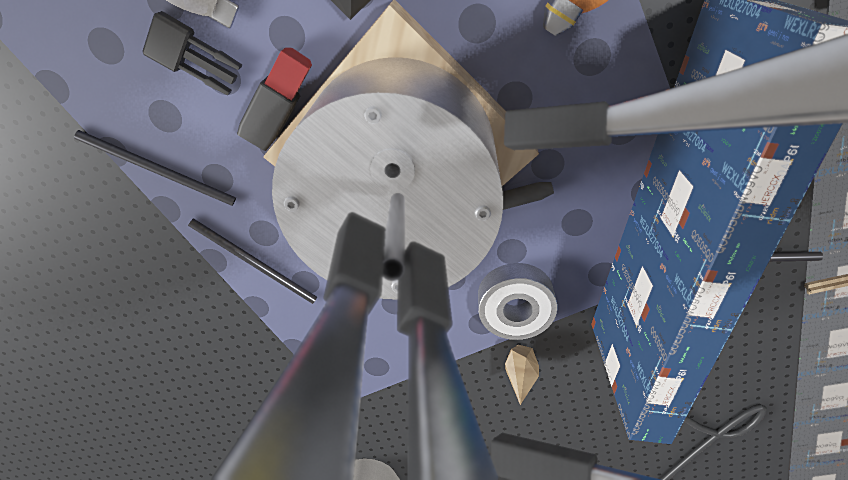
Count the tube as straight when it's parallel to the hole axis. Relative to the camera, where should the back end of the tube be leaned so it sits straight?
Away from the camera
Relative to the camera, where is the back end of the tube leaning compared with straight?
Toward the camera
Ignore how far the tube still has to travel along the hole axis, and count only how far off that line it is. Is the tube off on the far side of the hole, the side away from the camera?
Yes
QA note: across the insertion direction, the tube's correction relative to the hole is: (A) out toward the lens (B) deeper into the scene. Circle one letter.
A
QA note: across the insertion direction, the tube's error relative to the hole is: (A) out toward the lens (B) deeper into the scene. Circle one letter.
B
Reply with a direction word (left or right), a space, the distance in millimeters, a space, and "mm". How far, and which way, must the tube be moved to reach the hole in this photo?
left 4.3 mm
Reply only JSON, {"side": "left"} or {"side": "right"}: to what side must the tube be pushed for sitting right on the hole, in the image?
{"side": "left"}
